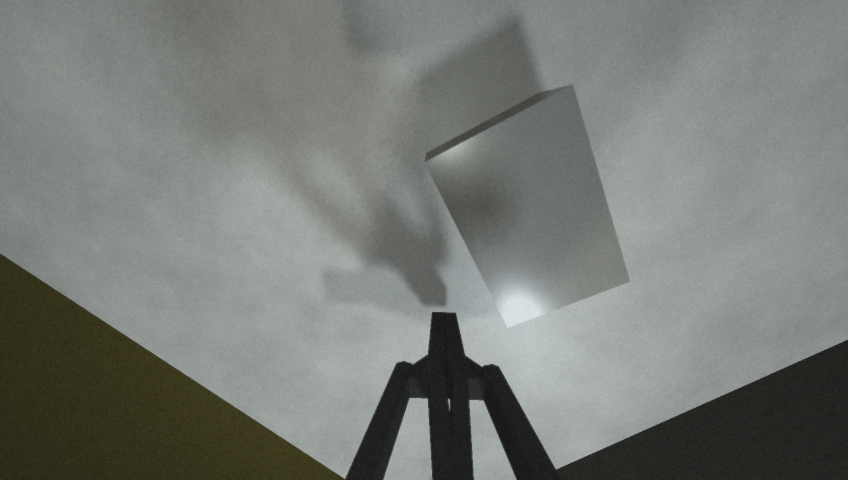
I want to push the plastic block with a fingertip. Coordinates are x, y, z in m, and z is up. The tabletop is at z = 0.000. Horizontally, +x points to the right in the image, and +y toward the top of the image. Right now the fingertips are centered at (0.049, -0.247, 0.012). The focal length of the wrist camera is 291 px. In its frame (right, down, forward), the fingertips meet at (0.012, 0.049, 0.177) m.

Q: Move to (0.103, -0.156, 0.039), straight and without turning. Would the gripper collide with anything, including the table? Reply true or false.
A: true

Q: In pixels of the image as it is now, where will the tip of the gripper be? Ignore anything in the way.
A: (587, 180)

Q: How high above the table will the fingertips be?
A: 0.039 m
